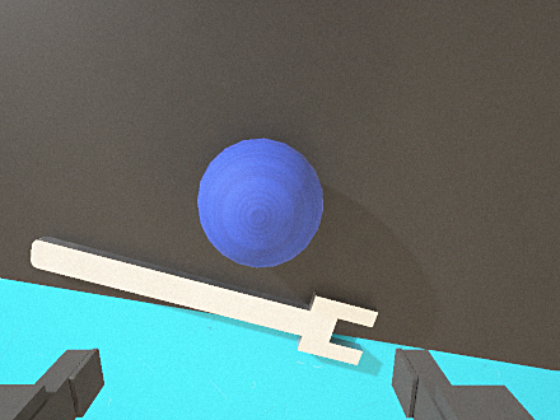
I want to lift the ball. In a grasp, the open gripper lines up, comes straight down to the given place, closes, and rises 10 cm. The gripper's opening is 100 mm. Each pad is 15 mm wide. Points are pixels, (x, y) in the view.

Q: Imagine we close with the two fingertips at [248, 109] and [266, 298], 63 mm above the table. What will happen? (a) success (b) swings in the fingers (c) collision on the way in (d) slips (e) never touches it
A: d
